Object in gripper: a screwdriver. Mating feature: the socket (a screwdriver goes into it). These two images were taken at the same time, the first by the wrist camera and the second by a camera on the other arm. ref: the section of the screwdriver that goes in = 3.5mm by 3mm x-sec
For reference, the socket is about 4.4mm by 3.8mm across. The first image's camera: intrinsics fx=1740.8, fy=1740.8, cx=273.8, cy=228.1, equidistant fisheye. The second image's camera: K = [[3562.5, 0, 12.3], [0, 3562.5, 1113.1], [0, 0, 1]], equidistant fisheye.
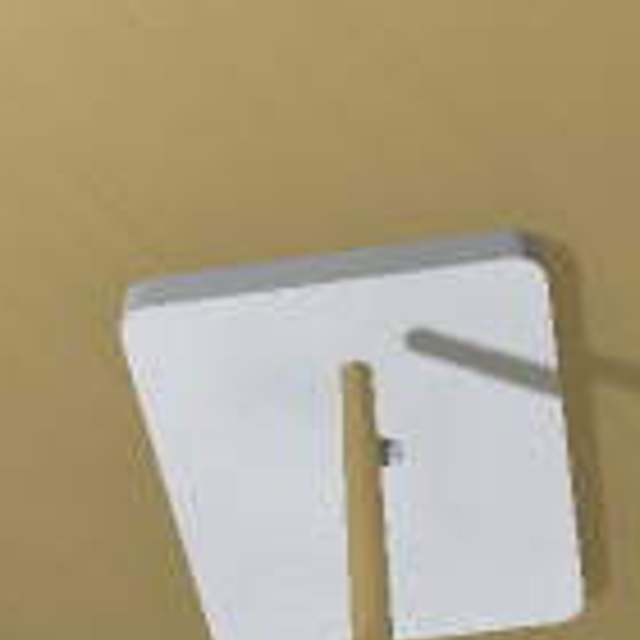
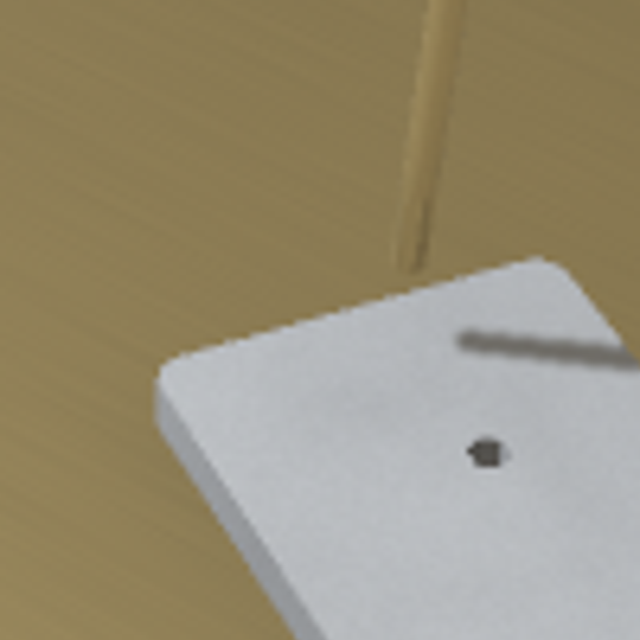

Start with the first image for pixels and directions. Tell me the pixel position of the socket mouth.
(385, 452)
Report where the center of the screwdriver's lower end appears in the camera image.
(356, 372)
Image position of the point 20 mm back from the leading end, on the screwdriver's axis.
(364, 507)
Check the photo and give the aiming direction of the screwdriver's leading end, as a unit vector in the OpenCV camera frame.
[0.00, -0.55, 0.84]
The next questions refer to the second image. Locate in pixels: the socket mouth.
(489, 453)
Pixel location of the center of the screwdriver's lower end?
(406, 265)
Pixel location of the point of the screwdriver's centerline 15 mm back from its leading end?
(425, 145)
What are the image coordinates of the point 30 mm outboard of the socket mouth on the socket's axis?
(521, 213)
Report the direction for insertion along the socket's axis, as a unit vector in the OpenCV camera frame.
[0.00, 0.57, 0.82]
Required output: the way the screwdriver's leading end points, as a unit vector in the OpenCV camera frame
[-0.04, 0.58, 0.82]
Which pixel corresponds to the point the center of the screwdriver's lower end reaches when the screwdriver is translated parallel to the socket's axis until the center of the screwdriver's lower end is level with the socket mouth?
(399, 333)
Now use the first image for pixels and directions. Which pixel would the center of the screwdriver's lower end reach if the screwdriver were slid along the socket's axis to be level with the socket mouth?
(356, 319)
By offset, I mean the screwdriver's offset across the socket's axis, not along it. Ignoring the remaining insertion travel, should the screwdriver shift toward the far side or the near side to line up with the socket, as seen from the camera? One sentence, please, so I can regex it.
It should shift toward the far side.
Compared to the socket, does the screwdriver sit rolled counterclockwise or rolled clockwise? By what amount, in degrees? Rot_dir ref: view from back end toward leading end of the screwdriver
Unclear from this view: somewhere between 50.0° clockwise and 6.0° clockwise. A closer look or another angle would help.
